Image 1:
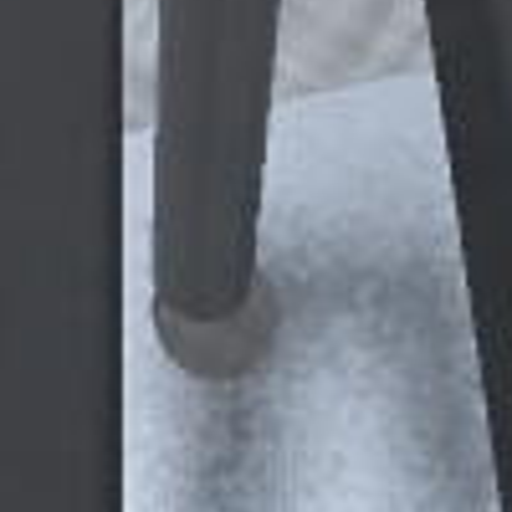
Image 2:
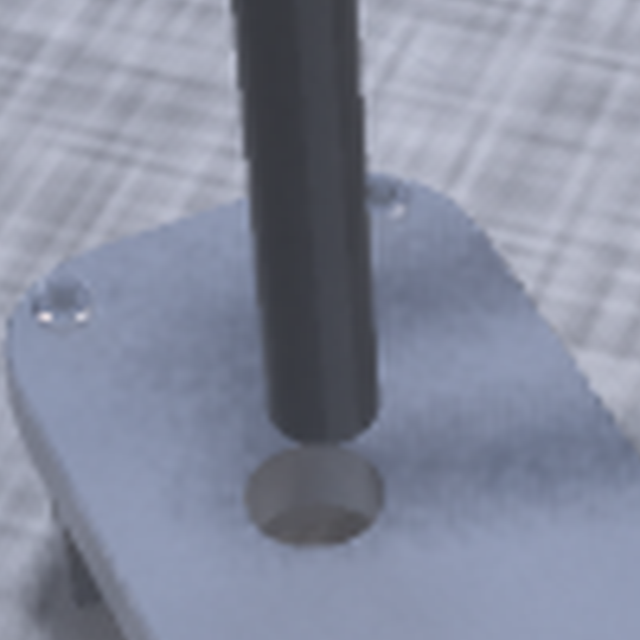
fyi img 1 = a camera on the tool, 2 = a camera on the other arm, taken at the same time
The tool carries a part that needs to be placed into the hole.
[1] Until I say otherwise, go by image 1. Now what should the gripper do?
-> Move the part 1 mm right and 1 mm away from the camera. Then slide it straight in.
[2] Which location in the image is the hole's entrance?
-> [215, 311]
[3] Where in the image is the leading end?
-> [202, 267]
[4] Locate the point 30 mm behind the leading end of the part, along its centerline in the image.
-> [216, 52]
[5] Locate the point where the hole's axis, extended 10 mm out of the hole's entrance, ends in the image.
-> [220, 252]
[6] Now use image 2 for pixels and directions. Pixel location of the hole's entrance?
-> [314, 495]
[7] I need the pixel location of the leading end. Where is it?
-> [323, 404]
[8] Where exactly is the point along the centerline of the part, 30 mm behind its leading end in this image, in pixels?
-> [296, 33]
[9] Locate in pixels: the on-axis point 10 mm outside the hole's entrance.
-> [307, 385]
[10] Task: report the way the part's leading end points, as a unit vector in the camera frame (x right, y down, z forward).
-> [0.06, 0.72, 0.69]
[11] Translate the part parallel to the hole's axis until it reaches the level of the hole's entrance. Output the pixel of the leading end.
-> [329, 507]
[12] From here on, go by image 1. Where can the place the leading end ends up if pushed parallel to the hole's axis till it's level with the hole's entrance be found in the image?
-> [198, 322]
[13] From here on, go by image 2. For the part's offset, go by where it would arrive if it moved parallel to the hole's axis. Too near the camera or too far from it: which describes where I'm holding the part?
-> Too near the camera.
